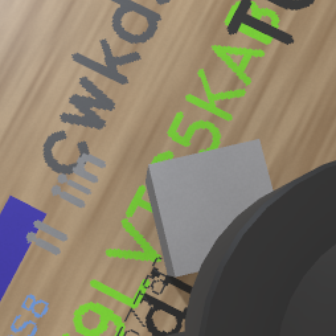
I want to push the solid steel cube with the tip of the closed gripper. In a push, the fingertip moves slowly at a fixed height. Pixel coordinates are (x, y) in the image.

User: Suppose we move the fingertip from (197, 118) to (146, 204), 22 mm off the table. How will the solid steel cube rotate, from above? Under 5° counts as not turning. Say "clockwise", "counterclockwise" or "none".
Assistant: counterclockwise
